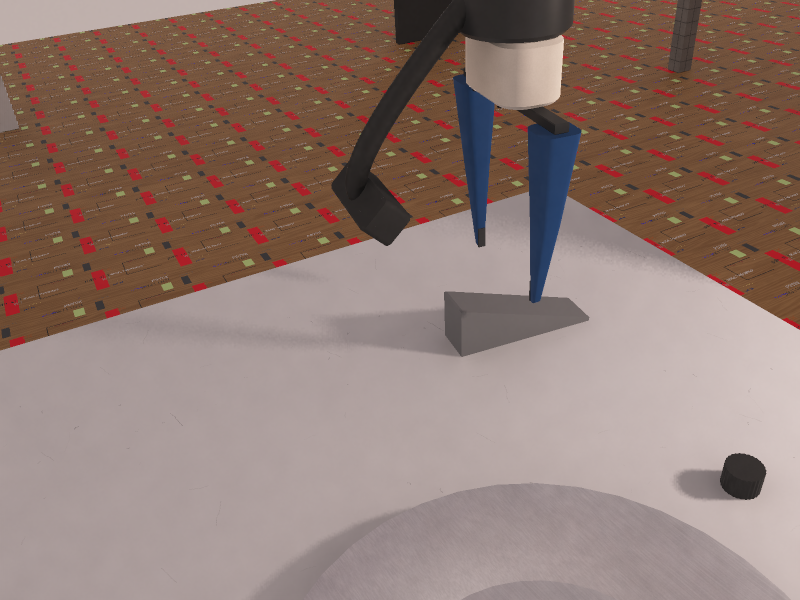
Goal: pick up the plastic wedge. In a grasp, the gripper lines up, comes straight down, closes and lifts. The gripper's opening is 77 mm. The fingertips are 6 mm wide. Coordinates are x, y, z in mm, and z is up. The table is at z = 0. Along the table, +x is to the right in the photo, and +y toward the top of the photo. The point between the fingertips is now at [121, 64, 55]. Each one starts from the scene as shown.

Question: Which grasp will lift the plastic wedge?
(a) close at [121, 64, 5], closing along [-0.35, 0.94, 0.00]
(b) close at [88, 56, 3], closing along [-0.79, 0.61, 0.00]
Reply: (a)
